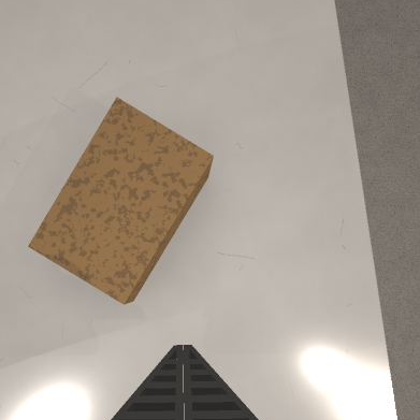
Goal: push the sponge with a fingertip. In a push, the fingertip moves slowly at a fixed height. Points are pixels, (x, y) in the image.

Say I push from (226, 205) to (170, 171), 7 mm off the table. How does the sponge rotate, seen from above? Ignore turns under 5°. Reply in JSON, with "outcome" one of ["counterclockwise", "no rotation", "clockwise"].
{"outcome": "counterclockwise"}
